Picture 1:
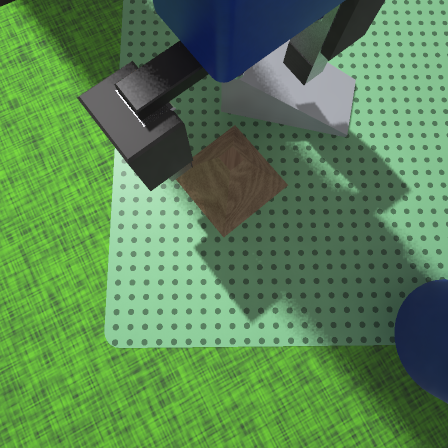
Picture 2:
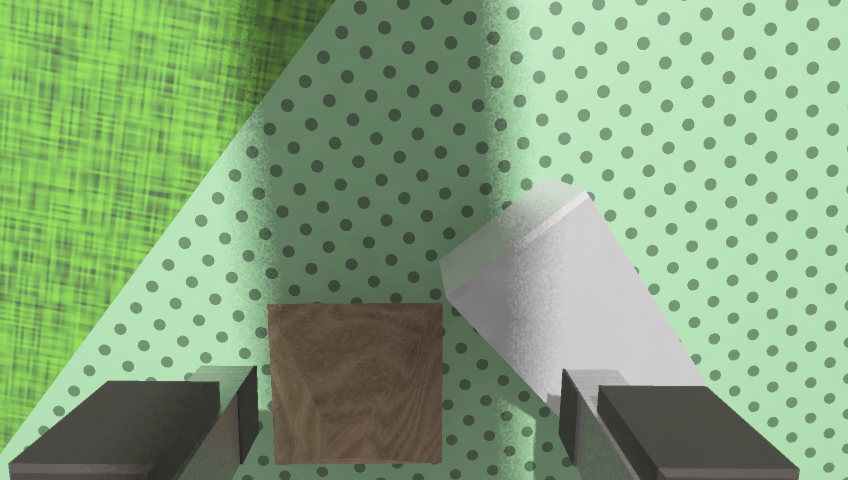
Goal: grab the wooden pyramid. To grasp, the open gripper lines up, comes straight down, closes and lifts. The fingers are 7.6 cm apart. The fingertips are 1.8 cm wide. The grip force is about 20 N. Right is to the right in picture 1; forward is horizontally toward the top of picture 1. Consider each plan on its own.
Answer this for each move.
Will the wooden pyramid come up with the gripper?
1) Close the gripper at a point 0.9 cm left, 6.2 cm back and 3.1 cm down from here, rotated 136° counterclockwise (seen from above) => No
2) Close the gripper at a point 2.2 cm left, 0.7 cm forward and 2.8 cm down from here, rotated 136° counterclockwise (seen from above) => No
